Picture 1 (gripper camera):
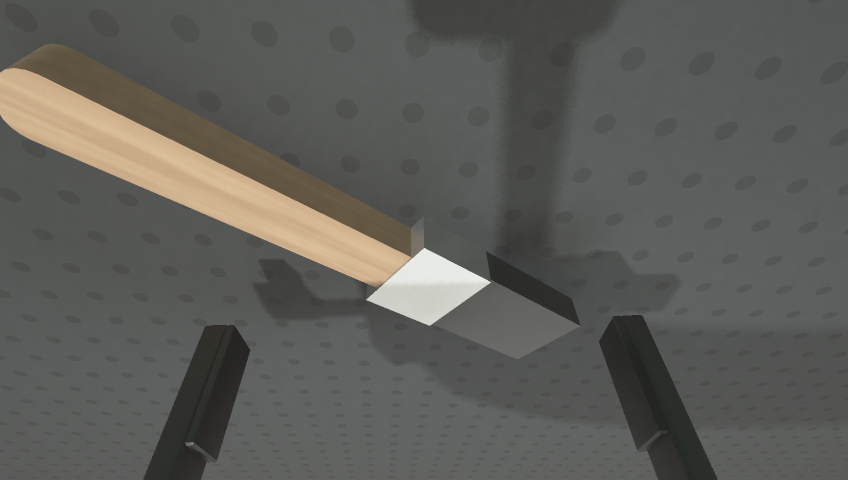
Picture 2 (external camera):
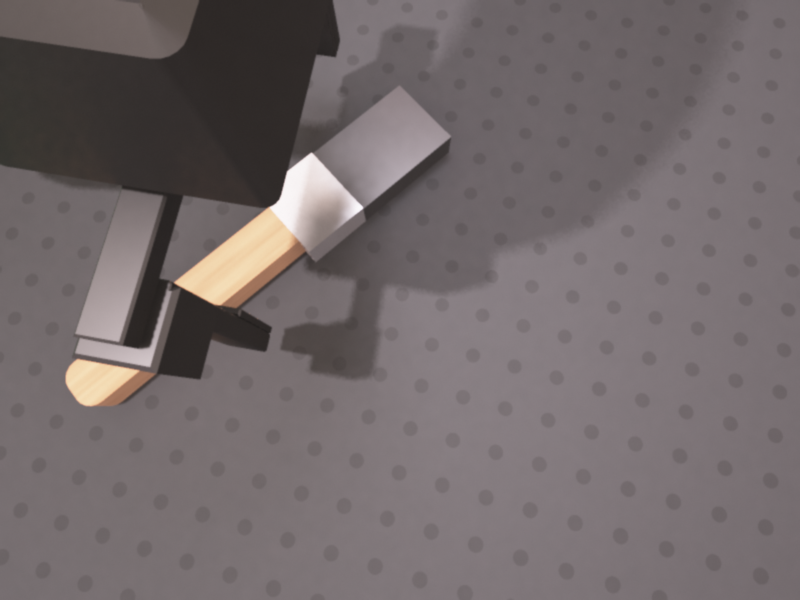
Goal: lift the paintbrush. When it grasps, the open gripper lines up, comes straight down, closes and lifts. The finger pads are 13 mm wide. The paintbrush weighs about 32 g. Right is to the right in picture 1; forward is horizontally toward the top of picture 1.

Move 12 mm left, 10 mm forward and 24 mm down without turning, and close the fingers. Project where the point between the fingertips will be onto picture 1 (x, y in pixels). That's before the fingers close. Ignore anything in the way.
(382, 244)

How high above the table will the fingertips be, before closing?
6 mm

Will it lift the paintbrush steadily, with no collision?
Yes.

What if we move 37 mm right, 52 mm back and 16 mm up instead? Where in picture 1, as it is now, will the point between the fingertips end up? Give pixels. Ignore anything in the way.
(534, 454)

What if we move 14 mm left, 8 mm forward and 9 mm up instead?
(369, 349)

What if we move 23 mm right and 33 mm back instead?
(493, 383)

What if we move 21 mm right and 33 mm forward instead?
(520, 252)
